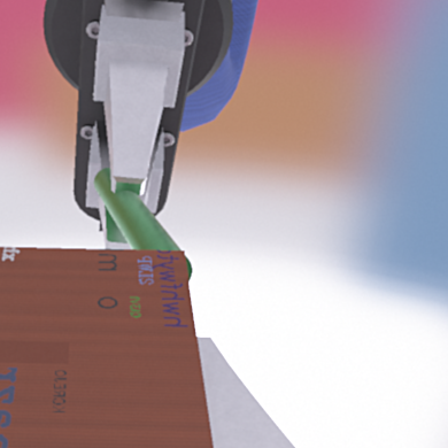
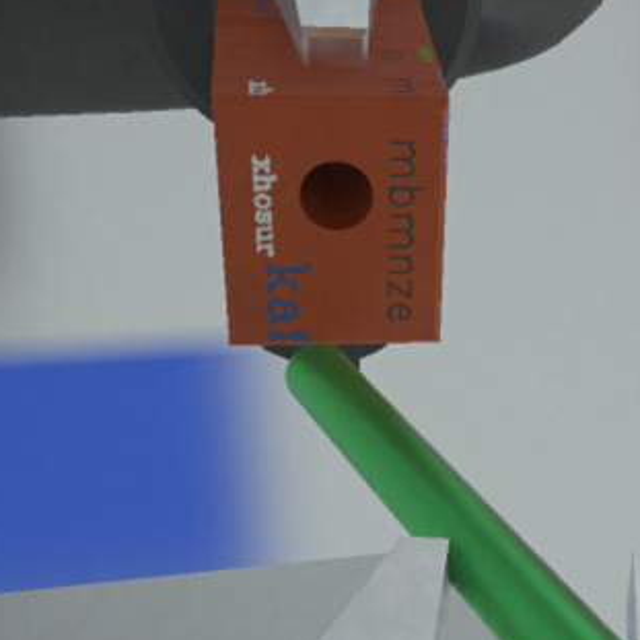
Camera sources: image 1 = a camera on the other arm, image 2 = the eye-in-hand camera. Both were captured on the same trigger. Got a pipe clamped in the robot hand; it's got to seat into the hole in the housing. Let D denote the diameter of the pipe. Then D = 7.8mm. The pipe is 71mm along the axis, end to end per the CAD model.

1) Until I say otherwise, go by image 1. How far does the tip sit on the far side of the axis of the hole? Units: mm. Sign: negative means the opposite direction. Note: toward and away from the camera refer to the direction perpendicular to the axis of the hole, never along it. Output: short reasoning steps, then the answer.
Image 1: tip at (171, 272), hole at (61, 307)
Image 2: tip at (316, 373), hole at (336, 196)
Let g be the gap along the axis, d the offset away from image 1's camera, and s the offset to the right in image 1
s ≈ 19.6 mm
In image 1 it looks 7.4 mm out along the axis: 0.64 g - 0.76 d + 0.09 s = 7.4
In image 2 it looks -4.9 mm across the axis (right is positive): 0.99 d - 0.17 s = -4.9
Solving: g = 6.9 mm, d = -1.6 mm
Answer: -1.6
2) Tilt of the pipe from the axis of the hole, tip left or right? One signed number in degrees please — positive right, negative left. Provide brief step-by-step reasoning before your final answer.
Tip at (171, 272)
50 mm back along its center line: (122, 202)
If it were straight, that would be at (156, 141)
The difference has a component of 34.3 px left
At about 4.26 px/mm, that's 34.3 / 4.26 = 8.1 mm
Its rear end leans asin(8.1 / 50) = 9° that way, so its tip points right
Answer: 9
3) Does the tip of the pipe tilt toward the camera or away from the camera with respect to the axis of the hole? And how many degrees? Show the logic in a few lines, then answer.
Tip at (171, 272)
50 mm back along its center line: (122, 202)
If it were straight, that would be at (156, 141)
The difference has a component of 53.2 px away from the camera
At about 3.77 px/mm, that's 53.2 / 3.77 = 14.1 mm
Its rear end leans asin(14.1 / 50) = 16° that way, so its tip points toward the camera
Answer: toward, 16°
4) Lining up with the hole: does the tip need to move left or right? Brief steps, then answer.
Tip at (171, 272), hole at (61, 307)
Gap along the axis ≈ 6.8 mm
Pushed straight in, it lands at (174, 296)
Its miss has a component of 113.0 px right
Scale that way ≈ 5.77 px/mm
Offset = 113.0 / 5.77 = 19.6 mm
Answer: left
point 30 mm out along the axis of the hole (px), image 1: (67, 214)
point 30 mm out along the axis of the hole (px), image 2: (352, 325)
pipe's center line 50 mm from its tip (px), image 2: (498, 574)
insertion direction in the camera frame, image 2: [-0.17, -0.61, 0.77]
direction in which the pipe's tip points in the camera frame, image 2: [-0.46, -0.45, 0.76]
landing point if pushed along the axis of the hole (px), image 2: (314, 344)
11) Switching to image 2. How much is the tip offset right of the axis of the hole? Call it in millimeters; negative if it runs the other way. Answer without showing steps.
-4.3
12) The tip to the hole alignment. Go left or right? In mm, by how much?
right, 4.3 mm
